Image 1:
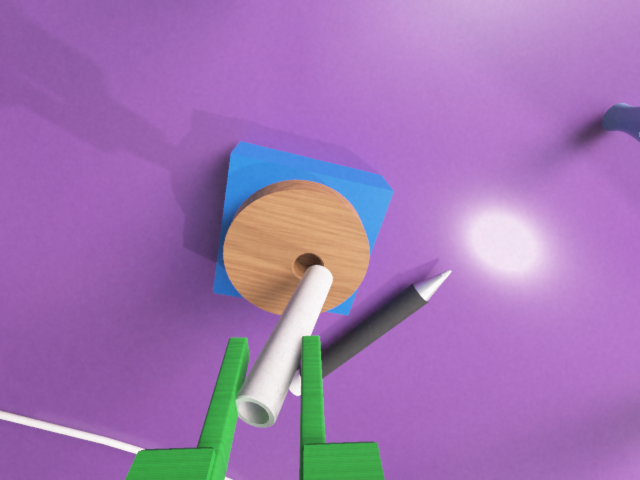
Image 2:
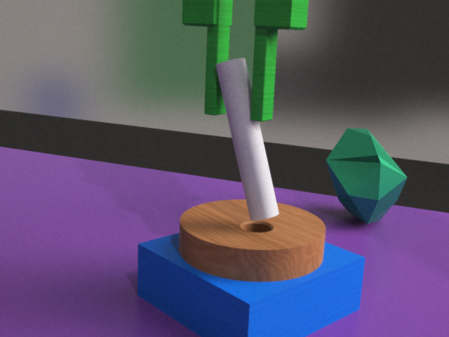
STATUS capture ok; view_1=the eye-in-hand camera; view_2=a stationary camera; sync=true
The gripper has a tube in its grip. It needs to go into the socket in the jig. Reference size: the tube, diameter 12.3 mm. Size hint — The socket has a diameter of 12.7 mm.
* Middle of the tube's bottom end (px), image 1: [318, 277]
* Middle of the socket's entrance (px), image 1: [307, 267]
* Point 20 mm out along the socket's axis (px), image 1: [309, 293]
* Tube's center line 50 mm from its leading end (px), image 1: [275, 366]
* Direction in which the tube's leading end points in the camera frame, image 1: [0.26, -0.46, 0.85]
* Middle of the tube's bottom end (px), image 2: [264, 216]
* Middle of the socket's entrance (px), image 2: [256, 226]
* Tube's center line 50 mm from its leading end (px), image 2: [238, 99]
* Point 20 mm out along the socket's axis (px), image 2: [259, 181]
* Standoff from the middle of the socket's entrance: 6.0 mm
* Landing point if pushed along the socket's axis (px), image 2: [263, 229]
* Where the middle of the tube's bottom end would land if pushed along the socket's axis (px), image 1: [317, 270]

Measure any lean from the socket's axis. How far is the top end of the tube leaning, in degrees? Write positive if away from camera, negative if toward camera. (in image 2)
+9°

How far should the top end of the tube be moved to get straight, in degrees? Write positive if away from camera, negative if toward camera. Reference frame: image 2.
-9°

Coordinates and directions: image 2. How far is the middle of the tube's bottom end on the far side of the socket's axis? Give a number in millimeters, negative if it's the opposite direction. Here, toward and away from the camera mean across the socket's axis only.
-3.6

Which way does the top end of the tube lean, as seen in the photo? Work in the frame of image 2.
Left

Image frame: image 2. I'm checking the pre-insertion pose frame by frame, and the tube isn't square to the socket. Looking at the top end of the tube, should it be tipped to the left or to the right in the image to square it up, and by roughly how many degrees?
To the right, about 16°
